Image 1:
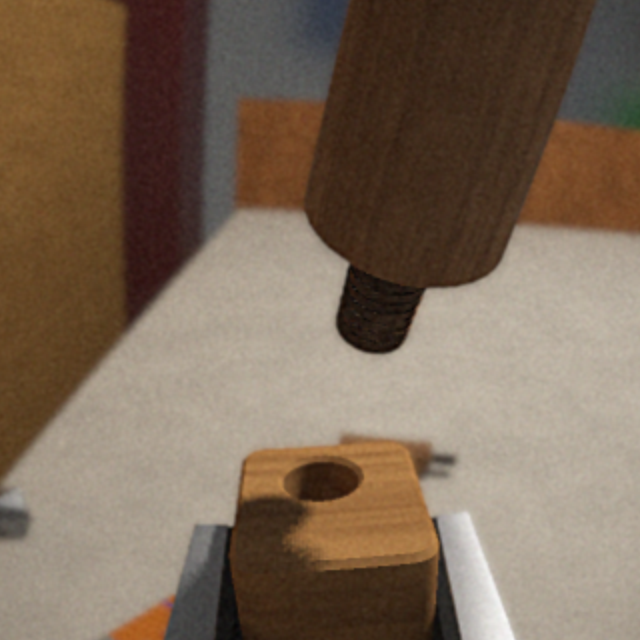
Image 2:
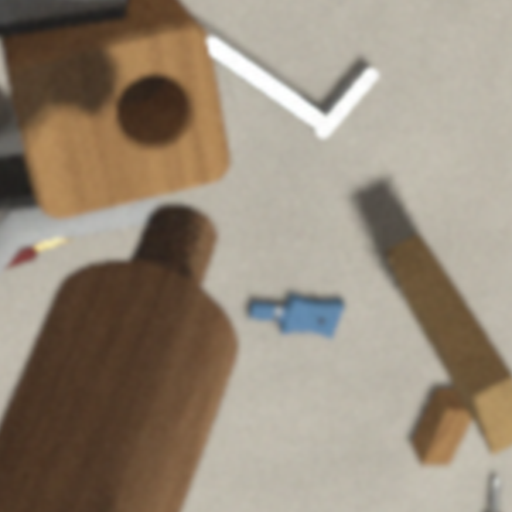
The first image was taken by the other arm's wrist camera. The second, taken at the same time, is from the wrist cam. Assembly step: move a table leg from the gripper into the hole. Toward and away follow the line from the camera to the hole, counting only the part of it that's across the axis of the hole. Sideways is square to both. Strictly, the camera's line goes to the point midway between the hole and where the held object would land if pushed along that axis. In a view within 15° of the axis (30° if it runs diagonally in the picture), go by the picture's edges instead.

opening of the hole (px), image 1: (320, 477)
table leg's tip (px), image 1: (370, 328)
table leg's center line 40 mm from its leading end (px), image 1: (461, 33)
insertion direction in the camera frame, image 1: [0.05, 0.96, 0.26]
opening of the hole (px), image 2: (153, 111)
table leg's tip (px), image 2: (182, 229)
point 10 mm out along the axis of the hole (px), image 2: (166, 136)
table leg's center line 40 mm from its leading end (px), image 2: (86, 476)
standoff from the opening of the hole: 23 mm
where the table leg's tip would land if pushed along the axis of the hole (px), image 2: (151, 160)
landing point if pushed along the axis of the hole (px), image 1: (373, 480)
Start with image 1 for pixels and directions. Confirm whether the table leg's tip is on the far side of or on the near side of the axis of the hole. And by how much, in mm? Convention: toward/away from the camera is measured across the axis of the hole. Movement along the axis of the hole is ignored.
near side, 1 mm
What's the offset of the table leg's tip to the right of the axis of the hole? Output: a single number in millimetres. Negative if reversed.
8
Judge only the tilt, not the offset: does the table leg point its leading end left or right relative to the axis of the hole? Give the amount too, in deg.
left, 12 deg
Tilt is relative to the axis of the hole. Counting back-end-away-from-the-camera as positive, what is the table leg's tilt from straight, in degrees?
-28 degrees
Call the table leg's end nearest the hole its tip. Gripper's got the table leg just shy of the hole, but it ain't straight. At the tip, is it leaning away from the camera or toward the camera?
Away
